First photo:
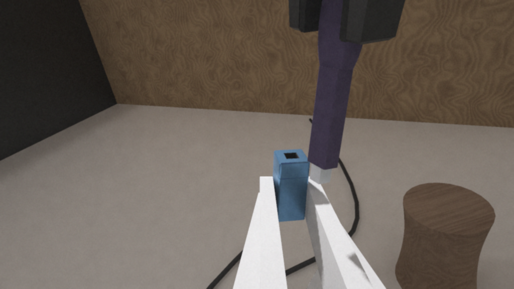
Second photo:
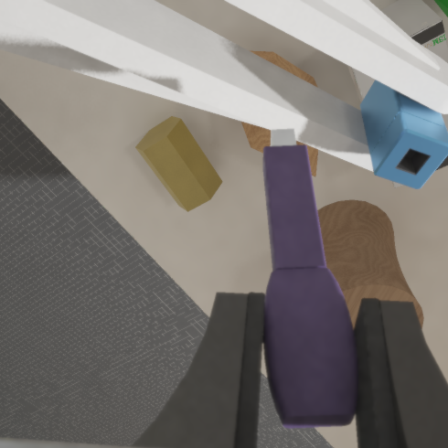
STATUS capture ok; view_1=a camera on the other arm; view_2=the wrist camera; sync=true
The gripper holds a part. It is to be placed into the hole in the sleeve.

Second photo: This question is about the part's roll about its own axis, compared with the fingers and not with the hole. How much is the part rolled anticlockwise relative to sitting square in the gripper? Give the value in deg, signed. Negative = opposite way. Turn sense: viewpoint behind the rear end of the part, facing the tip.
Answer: -1

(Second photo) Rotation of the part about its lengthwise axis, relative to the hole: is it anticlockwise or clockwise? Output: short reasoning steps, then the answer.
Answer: Across its tip, its midline runs from (270, 138) to (293, 137)
Matched to the hole, that would run from (271, 135) to (292, 140)
So it's rolled about 21° anticlockwise
Answer: Anticlockwise

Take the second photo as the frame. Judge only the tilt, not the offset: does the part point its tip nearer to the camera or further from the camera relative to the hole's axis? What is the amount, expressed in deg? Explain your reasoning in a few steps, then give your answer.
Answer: If it were straight, the part would be seen about 33° from end-on
It's seen about 40° from end-on
Its rear end leans 40 - 33 = 7° further from the camera, so its tip points nearer to the camera
Answer: Nearer, 7 deg

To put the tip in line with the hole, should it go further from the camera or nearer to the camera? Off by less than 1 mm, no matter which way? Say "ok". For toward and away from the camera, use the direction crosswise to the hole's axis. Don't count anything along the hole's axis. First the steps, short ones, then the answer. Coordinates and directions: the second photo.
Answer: The second photo: tip at (281, 137), hole at (412, 162)
The first photo: tip at (319, 180), hole at (291, 155)
Let g be the gap along the axis, d the offset away from the second photo's camera, and s the offset to the right in the second photo
s ≈ -21.1 mm
In the second photo it looks -11.3 mm out along the axis: 0.63 g + 0.77 d + 0.12 s = -11.3
In the first photo it looks -6.1 mm out along the axis: 0.9 g + 0.35 d + 0.26 s = -6.1
Solving: g = 5.5 mm, d = -15.9 mm
Answer: Further

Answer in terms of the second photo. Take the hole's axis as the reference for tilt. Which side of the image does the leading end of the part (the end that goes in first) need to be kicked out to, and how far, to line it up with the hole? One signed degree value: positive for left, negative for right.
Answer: -2°

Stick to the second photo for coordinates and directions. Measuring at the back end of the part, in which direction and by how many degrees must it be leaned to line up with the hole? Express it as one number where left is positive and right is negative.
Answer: +2°
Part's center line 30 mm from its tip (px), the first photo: (336, 63)
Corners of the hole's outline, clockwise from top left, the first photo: (284, 153), (295, 152), (299, 158), (286, 158)
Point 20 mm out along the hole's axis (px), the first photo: (295, 99)
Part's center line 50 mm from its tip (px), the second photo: (317, 419)
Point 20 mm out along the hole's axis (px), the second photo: (434, 237)
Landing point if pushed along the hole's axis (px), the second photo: (281, 119)
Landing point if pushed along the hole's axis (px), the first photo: (317, 198)

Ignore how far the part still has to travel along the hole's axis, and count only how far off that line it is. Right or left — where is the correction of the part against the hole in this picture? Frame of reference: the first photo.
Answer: Left

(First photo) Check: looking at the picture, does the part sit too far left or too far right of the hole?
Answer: Too far right
